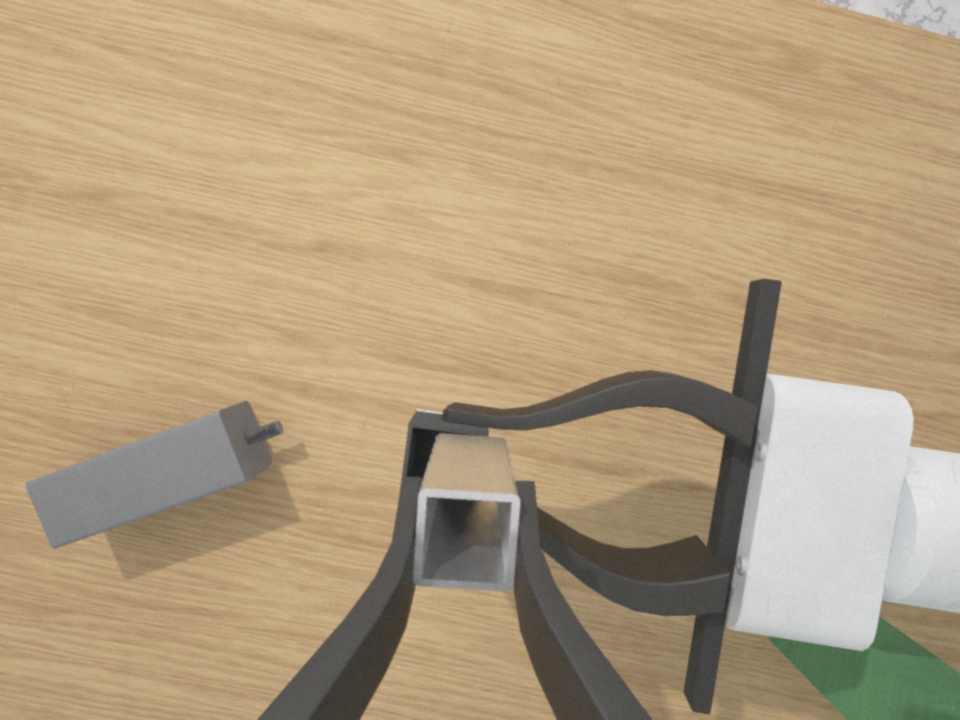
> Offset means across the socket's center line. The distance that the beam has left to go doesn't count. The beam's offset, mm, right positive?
7.5 mm
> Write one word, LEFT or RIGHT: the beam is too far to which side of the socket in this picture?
RIGHT
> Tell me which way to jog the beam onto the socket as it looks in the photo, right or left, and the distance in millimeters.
Left, 7.5 millimeters
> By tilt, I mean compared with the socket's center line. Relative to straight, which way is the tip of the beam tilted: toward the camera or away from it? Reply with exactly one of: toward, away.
toward
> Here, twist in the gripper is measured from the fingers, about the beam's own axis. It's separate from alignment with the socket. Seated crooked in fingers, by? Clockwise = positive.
+2°
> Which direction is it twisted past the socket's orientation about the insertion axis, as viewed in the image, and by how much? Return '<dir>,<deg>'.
counterclockwise,4
